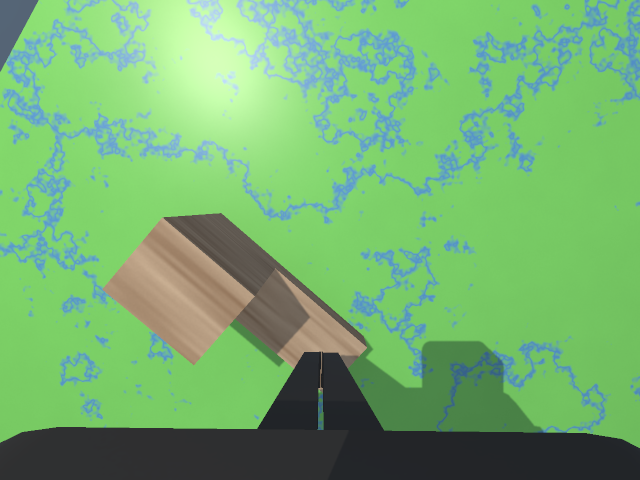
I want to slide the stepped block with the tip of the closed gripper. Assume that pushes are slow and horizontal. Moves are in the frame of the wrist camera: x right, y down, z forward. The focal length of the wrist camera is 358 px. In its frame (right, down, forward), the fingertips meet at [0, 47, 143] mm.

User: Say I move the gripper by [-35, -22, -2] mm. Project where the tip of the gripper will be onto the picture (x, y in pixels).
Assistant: [231, 303]

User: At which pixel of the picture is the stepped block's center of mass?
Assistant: [236, 288]

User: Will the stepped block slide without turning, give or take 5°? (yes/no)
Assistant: yes
